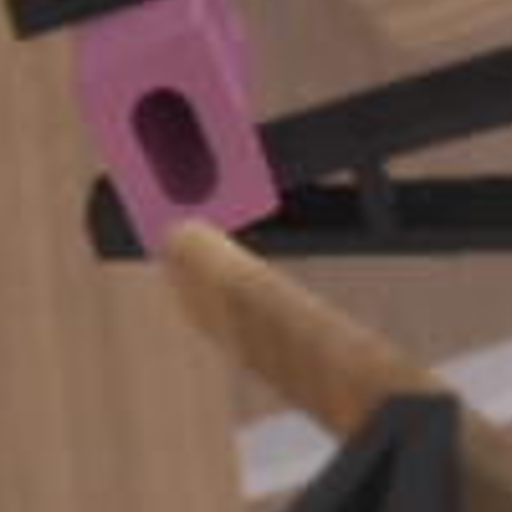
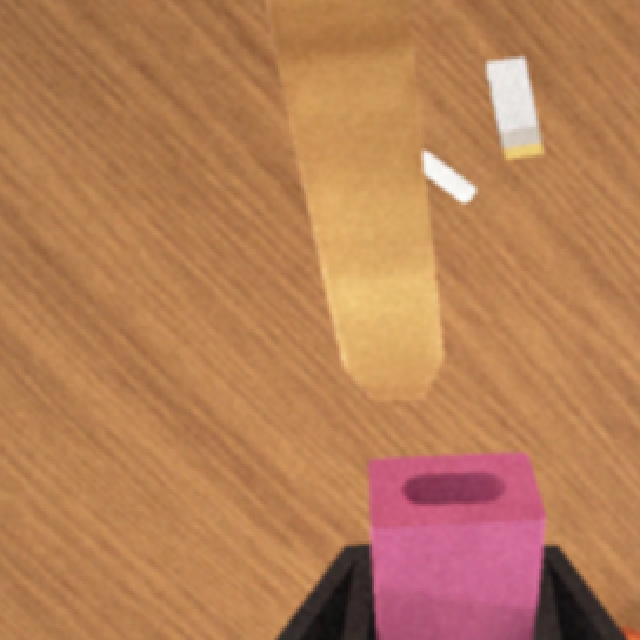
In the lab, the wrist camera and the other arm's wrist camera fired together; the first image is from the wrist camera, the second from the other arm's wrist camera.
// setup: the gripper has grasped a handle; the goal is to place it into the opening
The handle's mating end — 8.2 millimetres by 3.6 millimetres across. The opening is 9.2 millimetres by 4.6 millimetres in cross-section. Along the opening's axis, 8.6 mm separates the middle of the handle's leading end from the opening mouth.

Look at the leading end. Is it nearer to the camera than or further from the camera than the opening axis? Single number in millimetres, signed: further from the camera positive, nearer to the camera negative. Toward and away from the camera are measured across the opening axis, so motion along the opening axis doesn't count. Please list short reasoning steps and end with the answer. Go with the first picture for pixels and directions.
The first picture: leading end at (176, 259), opening at (175, 147)
The second picture: leading end at (398, 390), opening at (453, 488)
Let g be the gap along the axis, d the offset away from the first picture's camera, and s the offset to the right in the first picture
s ≈ -1.3 mm
In the first picture it looks 7.4 mm out along the axis: 0.3 g + 0.95 d + 0.02 s = 7.4
In the second picture it looks 8.2 mm out along the axis: 0.8 g + 0.09 d - 0.59 s = 8.2
Solving: g = 8.7 mm, d = 5.1 mm
Final answer: 5.1
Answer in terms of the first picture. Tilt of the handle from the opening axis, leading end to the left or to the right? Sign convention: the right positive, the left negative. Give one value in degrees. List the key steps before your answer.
Leading end at (176, 259)
30 mm back along its center line: (388, 414)
If it were straight, that would be at (211, 456)
The difference has a component of 183.6 px to the right
At about 18.35 px/mm, that's 183.6 / 18.35 = 10.0 mm
Its tail end leans asin(10.0 / 30) = 19° that way, so its leading end points to the left
Final answer: -19
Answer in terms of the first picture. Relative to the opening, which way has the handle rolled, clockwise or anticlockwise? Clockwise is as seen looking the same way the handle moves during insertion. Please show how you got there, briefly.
Across its leading end, its midline runs from (162, 266) to (190, 253)
Matched to the opening, that would run from (163, 267) to (189, 251)
So it's rolled about 7° clockwise
Final answer: Clockwise
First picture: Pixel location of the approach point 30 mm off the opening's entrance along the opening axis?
(206, 304)
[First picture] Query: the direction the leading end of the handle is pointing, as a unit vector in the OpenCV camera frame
[-0.62, -0.32, 0.72]
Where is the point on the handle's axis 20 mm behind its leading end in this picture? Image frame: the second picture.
(367, 201)
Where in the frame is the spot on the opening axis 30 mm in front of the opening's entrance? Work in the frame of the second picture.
(458, 150)
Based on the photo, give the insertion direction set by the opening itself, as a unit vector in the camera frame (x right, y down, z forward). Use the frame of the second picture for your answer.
[-0.01, 0.81, 0.59]
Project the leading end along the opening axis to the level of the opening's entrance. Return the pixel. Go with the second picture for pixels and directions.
(400, 473)
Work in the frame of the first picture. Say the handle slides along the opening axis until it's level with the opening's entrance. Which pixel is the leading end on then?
(169, 217)
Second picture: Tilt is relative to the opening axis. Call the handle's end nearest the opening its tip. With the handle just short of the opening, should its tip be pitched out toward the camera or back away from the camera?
Out toward the camera
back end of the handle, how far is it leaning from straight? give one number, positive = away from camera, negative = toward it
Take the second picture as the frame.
-19°
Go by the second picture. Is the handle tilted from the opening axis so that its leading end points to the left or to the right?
Right
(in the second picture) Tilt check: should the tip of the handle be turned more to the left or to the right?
left
